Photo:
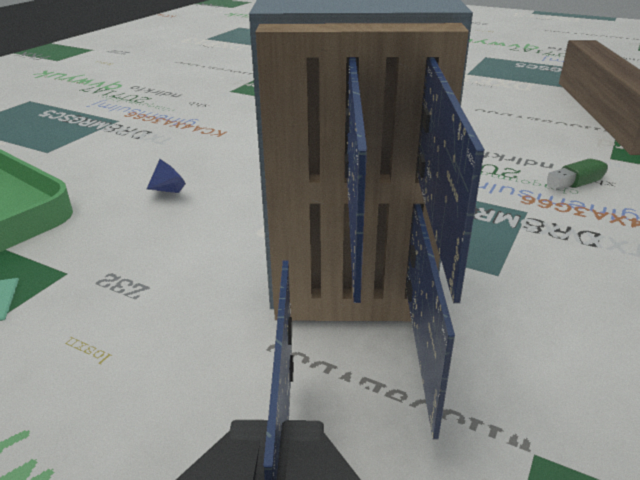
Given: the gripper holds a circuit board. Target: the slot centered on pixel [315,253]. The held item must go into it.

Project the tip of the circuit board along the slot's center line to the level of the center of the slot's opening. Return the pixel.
(293, 255)
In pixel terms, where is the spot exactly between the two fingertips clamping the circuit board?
(279, 448)
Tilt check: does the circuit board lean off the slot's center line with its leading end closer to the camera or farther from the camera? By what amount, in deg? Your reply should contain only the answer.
Farther, 1°
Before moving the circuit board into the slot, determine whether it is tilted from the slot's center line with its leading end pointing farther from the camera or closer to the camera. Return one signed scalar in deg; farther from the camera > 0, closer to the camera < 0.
1
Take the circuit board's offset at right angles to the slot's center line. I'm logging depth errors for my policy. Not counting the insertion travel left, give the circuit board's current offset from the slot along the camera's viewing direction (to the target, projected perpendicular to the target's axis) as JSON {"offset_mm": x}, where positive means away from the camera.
{"offset_mm": 1.4}
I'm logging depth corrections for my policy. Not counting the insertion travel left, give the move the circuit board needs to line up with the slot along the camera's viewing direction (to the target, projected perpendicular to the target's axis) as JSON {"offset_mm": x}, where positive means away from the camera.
{"offset_mm": -1.4}
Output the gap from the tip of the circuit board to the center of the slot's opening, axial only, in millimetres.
29.5 mm
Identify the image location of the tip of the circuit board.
(287, 311)
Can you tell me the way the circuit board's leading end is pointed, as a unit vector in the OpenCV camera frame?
[0.00, -0.53, 0.85]
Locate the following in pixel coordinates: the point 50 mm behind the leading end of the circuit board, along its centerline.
(277, 454)
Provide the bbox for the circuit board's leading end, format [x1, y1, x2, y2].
[282, 259, 292, 357]
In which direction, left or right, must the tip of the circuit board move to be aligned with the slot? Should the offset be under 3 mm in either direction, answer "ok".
Right
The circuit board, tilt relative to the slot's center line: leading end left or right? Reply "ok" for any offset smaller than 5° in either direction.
ok
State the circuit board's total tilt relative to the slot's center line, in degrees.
2°
